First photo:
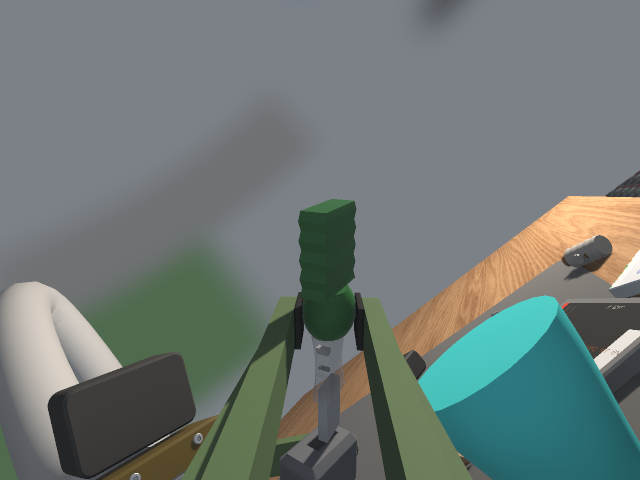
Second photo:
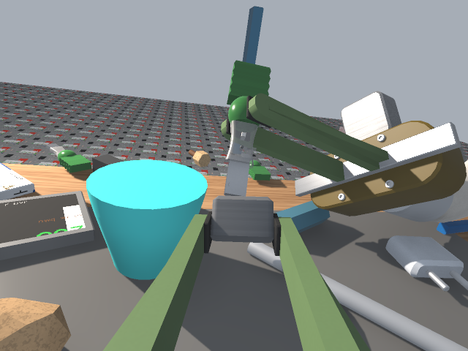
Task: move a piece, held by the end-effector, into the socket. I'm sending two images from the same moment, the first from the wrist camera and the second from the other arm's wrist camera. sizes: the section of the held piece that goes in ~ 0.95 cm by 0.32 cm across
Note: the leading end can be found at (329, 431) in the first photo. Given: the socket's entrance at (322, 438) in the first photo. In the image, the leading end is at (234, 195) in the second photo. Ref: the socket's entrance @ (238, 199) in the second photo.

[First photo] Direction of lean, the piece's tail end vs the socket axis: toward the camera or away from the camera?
Toward
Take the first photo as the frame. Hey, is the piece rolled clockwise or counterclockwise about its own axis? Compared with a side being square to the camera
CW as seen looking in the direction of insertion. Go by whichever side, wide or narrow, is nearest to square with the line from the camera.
Clockwise
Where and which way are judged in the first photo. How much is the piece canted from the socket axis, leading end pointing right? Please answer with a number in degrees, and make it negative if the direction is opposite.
1
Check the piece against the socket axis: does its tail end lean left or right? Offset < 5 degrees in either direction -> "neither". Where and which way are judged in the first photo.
neither
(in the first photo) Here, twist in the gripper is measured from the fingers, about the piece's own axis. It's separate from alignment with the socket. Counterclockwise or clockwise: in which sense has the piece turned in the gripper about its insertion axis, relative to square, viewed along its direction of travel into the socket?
Clockwise
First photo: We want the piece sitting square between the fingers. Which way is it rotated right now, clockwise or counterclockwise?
Right now it's rotated clockwise, by 26°.
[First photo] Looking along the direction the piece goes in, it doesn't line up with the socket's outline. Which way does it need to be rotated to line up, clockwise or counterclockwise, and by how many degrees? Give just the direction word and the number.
clockwise 10
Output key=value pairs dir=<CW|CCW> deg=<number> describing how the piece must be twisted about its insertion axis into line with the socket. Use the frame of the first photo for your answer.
dir=CW deg=10
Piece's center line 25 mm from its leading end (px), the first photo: (329, 365)
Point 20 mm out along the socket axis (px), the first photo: (323, 382)
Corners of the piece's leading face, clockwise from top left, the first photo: (330, 421), (339, 424), (327, 443), (318, 439)
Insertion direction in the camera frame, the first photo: [-0.01, 0.98, 0.18]
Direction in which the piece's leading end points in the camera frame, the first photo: [0.01, 0.96, 0.28]
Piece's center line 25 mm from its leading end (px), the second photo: (241, 147)
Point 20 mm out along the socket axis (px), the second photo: (239, 157)
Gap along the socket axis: 2.0 mm
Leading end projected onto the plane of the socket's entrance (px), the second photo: (234, 200)
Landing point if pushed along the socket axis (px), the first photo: (329, 437)
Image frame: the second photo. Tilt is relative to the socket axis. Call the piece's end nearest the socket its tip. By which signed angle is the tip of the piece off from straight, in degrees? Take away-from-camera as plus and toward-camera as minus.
-3°
